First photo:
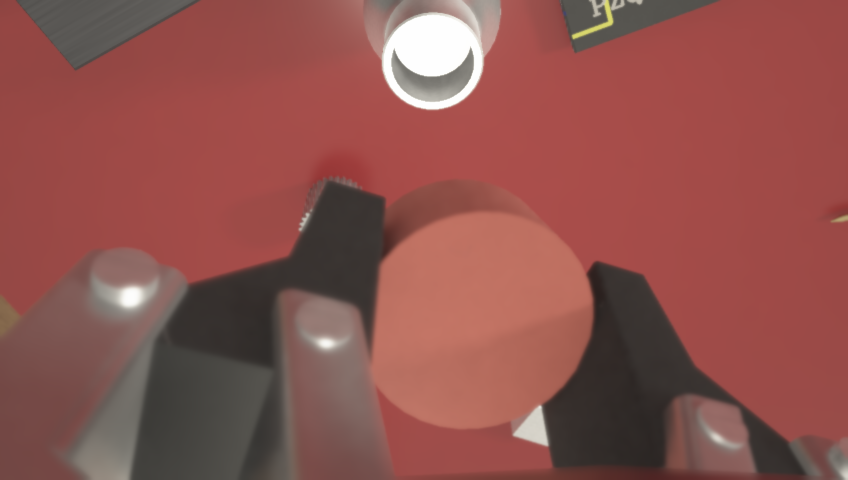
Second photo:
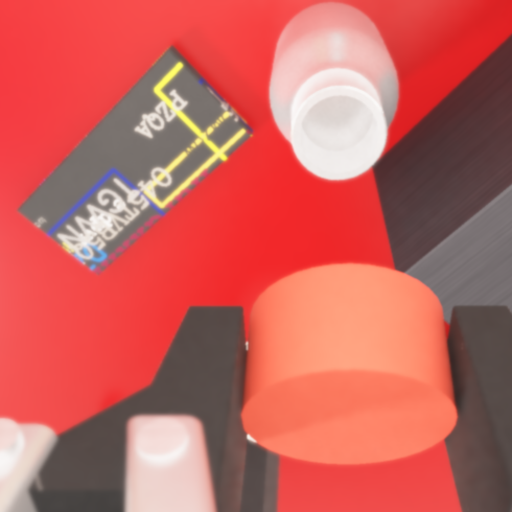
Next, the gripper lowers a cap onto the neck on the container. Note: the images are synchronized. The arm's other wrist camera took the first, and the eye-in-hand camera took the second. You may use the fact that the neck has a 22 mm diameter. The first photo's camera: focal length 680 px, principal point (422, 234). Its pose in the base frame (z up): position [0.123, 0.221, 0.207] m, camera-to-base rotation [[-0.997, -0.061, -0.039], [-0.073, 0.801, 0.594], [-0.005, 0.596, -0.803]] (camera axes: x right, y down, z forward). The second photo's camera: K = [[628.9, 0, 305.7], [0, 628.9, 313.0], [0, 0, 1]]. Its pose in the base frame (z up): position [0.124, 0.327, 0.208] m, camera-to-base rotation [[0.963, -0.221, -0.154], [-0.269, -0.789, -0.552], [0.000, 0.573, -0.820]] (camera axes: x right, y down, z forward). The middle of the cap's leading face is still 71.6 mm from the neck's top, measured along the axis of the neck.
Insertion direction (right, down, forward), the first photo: [0.00, -0.60, 0.80]
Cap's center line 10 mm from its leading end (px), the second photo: (347, 388)
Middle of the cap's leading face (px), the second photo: (345, 323)
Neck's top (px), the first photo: (432, 63)
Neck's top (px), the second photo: (339, 135)
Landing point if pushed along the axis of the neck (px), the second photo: (329, 141)
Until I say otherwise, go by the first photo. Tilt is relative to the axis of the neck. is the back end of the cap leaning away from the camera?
no
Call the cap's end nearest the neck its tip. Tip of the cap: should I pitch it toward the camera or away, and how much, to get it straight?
Toward, 18°
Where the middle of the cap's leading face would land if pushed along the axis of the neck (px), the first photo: (444, 61)
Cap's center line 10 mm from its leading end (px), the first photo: (469, 308)
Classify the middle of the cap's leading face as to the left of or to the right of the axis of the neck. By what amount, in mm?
2.5 mm right
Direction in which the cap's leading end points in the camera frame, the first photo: [-0.12, -0.31, 0.94]
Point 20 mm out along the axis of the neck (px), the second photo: (343, 169)
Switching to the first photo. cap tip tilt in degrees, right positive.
-8
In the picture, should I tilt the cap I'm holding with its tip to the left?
No
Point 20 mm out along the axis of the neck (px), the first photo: (433, 105)
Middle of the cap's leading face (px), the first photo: (455, 276)
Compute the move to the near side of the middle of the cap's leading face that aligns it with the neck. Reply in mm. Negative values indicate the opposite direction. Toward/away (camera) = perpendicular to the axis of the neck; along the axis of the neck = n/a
-0.4
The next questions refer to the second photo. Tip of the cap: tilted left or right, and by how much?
Right by 3°
